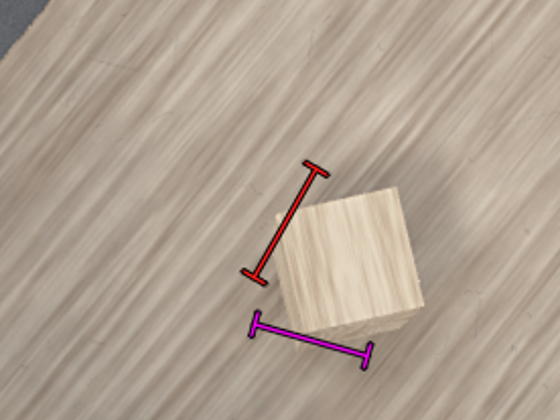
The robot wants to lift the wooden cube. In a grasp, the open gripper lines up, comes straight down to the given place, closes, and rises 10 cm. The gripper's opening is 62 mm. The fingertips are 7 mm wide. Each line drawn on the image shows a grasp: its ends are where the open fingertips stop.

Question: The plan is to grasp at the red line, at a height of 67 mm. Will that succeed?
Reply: No
